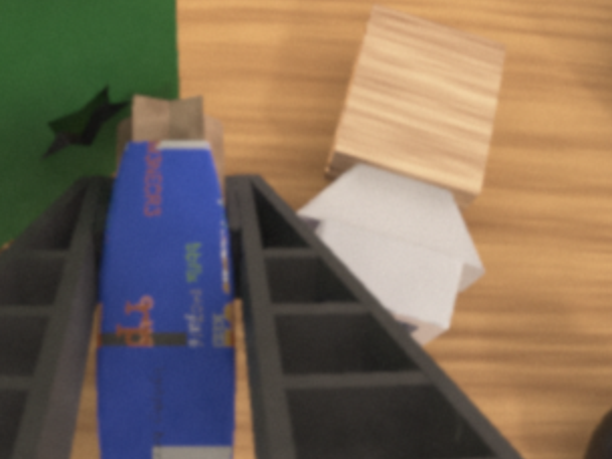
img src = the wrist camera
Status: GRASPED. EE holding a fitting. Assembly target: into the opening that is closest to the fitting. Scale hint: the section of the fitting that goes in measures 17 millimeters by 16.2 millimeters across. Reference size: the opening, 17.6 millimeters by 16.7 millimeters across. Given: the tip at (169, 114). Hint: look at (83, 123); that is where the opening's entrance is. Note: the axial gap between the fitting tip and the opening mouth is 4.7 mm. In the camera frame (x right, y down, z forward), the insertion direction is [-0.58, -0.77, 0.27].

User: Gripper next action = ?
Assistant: Tilt the fitting's back end 33.9° right and 8.3° farther from the camera, pivoting on its tip. Move the fitting 11.6 mm left and 6.7 mm closer to the camera. Then slide it straight in.
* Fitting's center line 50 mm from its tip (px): (170, 436)
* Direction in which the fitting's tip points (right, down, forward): [-0.01, -0.94, 0.33]
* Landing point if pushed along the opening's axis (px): (153, 93)
